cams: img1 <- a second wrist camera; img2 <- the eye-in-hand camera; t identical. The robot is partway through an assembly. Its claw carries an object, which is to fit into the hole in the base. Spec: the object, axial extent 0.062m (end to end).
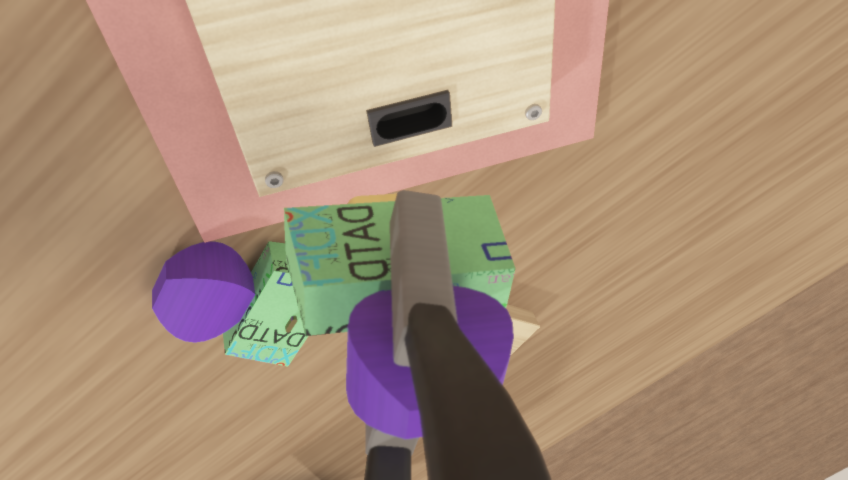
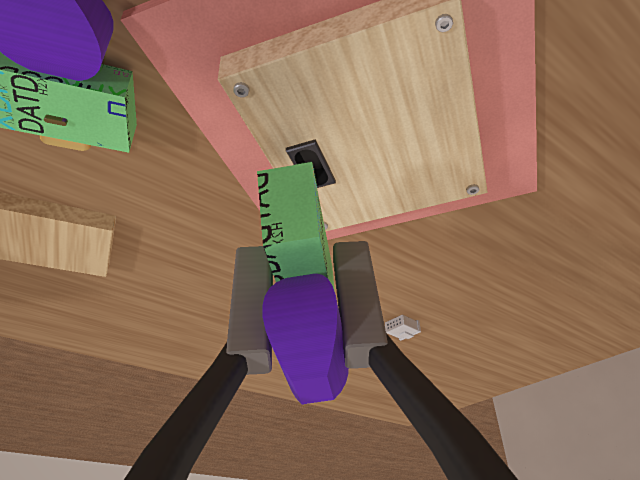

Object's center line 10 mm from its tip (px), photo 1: (389, 230)
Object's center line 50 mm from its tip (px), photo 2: (309, 345)
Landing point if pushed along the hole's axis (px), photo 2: (296, 139)
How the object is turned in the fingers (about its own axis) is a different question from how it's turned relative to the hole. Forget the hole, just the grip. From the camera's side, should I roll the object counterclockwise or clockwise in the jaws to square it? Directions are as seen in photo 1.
clockwise
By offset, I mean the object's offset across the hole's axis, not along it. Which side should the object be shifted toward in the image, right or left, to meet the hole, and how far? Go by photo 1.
Right, 15.2 mm
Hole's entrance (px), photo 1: (411, 121)
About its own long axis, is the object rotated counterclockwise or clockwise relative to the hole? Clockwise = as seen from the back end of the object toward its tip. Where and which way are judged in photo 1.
Clockwise
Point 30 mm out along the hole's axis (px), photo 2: (313, 233)
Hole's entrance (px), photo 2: (311, 168)
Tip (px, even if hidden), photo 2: (297, 202)
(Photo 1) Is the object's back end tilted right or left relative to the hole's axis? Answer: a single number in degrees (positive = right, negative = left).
-2
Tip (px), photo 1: (381, 204)
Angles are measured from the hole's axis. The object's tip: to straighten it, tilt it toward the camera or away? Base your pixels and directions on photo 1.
Toward, by 5°.
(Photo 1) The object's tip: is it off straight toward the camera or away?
Away, by 5°.
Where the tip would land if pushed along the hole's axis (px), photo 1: (355, 134)
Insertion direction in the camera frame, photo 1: [-0.28, -0.68, 0.67]
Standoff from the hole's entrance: 28.7 mm
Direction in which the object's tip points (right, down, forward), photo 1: [-0.23, -0.64, 0.74]
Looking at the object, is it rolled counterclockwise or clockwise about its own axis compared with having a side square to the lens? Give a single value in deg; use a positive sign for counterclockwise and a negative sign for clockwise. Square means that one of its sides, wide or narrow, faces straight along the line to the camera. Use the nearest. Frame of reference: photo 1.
-16
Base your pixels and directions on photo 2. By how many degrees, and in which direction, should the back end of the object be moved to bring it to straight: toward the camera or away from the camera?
4°, away from the camera
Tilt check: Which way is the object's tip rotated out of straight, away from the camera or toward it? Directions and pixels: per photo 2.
The tip is rotated 4° away from the camera.
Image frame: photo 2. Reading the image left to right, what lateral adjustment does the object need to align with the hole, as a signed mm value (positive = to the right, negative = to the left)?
+5.2 mm
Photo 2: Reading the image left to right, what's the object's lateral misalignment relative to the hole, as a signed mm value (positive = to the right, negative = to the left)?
-5.2 mm
